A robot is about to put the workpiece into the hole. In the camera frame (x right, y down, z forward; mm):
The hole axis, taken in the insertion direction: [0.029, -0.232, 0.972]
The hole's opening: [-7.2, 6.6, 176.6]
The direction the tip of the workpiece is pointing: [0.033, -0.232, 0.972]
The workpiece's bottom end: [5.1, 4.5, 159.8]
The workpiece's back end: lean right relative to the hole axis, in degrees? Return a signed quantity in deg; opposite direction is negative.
0
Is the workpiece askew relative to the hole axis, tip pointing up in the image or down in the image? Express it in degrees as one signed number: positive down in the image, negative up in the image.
0
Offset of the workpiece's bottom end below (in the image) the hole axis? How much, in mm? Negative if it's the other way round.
-5.9
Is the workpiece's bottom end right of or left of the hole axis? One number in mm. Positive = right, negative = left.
+12.7
